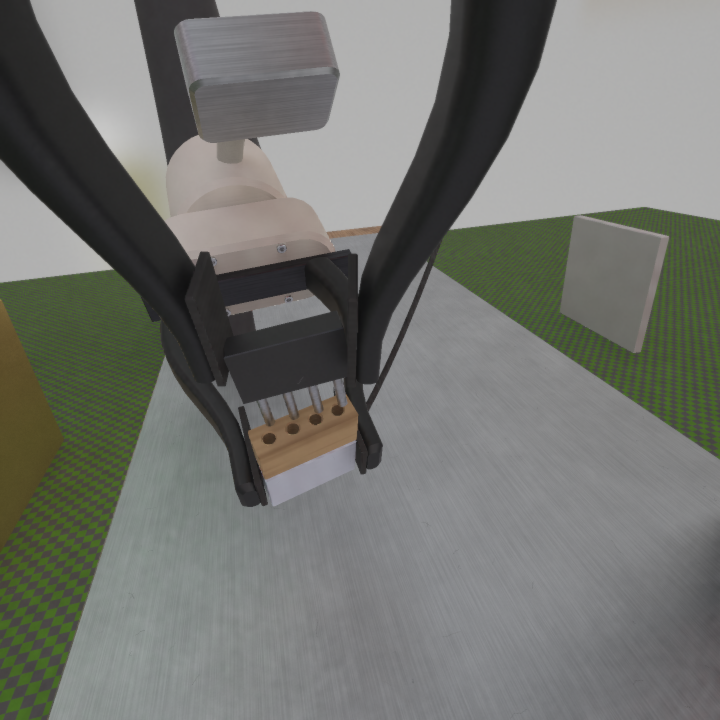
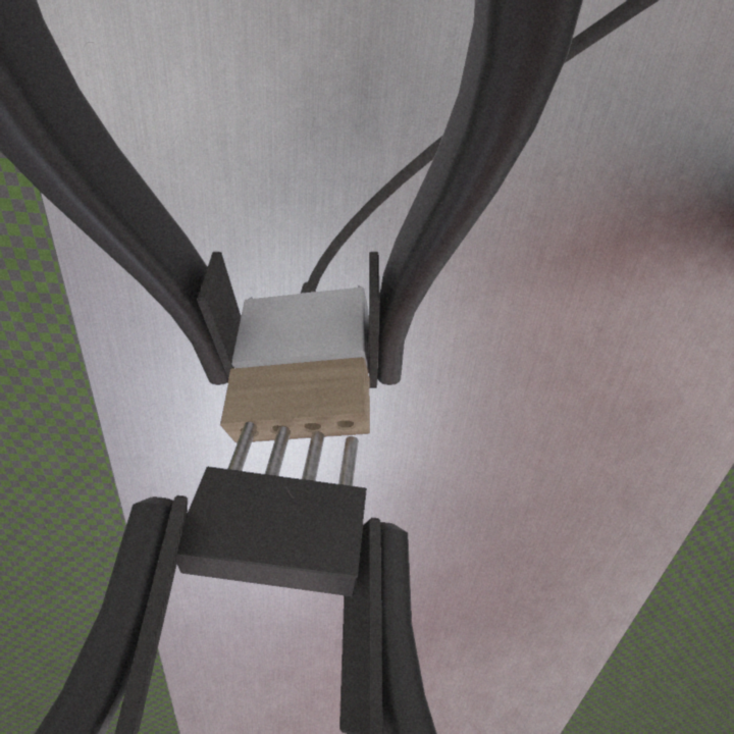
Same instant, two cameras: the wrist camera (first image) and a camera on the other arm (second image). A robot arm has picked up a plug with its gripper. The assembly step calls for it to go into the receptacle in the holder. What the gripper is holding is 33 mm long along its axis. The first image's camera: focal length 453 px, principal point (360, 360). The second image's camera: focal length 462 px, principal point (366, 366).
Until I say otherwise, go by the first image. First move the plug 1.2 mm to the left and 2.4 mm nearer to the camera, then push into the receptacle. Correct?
Not yet. Swing the plug's back end 8 deg to the right and 11 deg nearer to the camera, pivoting on its leading end. Turn it 13 deg anticlockwise, as seen from its back end. Then make that move, and push it straight in.
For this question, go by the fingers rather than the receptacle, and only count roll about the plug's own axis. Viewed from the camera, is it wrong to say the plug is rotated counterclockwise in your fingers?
No
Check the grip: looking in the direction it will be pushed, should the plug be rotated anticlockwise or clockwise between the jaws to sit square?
It should be rotated clockwise between the jaws.
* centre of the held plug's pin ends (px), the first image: (306, 412)
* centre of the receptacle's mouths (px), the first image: (304, 423)
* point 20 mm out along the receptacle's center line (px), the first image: (300, 387)
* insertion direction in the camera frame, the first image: [-0.04, 0.62, 0.78]
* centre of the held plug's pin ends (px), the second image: (301, 433)
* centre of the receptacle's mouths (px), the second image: (296, 429)
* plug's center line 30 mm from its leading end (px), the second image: (269, 558)
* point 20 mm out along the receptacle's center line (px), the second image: (288, 512)
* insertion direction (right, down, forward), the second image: [-0.01, -0.82, 0.57]
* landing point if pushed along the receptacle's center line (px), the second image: (301, 424)
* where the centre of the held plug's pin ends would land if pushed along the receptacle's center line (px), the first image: (307, 416)
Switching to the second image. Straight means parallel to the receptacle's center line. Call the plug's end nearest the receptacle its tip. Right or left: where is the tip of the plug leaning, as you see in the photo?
right
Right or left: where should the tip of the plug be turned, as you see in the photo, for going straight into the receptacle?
left
